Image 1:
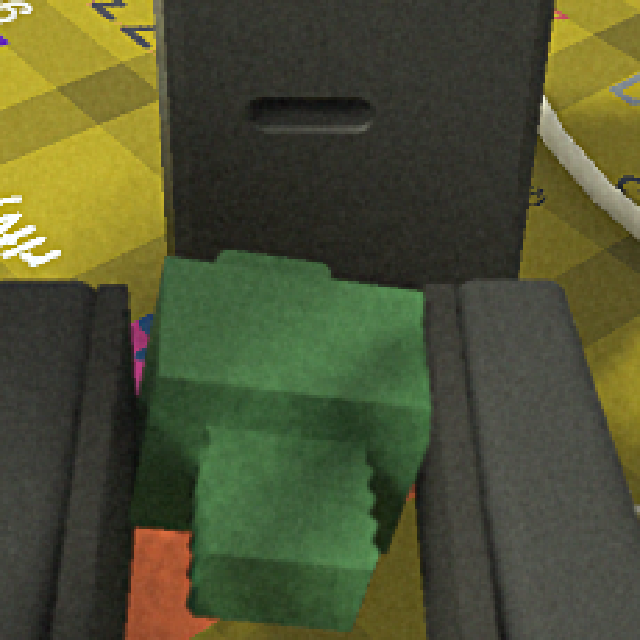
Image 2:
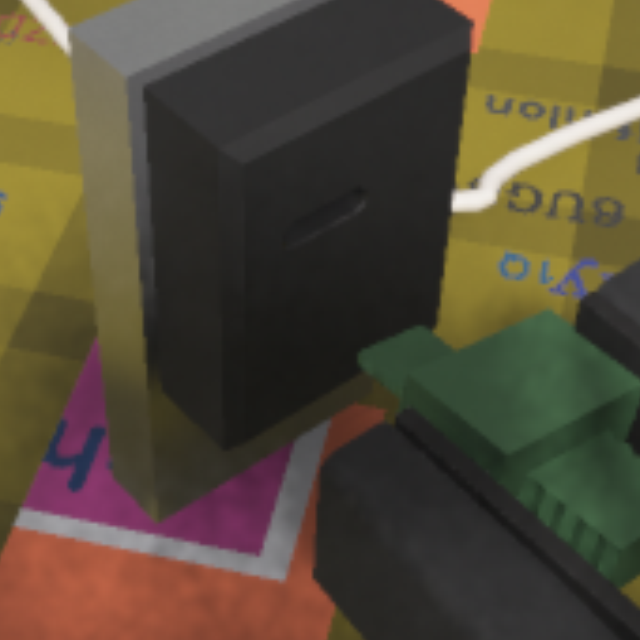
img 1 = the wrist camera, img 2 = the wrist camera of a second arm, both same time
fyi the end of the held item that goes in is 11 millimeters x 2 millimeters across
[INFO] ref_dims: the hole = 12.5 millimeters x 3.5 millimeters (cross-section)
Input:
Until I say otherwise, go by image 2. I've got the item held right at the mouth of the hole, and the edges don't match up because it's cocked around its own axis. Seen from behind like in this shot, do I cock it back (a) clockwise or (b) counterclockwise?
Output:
b

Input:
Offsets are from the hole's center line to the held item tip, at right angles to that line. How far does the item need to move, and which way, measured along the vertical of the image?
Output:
6.4 mm toward the top

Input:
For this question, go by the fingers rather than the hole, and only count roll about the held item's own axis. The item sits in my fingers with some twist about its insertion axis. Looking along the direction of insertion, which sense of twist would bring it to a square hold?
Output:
Counterclockwise

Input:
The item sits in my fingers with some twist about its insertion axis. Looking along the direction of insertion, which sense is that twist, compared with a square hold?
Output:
Clockwise

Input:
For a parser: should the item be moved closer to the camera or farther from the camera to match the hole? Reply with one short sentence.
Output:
It should be moved closer to the camera.

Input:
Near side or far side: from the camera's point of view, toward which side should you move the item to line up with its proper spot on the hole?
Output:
Near side

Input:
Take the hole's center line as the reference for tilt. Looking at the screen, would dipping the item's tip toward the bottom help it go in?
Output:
No
